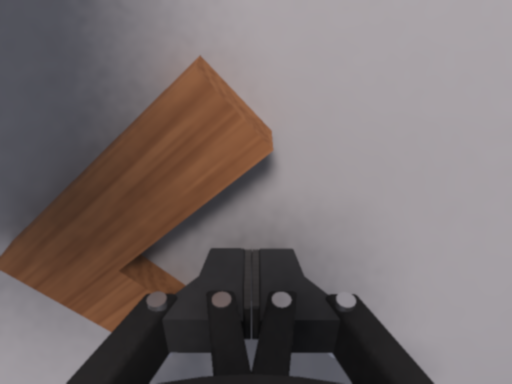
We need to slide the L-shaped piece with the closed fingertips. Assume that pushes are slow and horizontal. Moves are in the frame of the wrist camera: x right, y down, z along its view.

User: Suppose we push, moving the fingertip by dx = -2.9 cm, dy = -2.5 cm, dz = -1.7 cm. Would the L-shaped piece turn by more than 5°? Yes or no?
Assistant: Yes
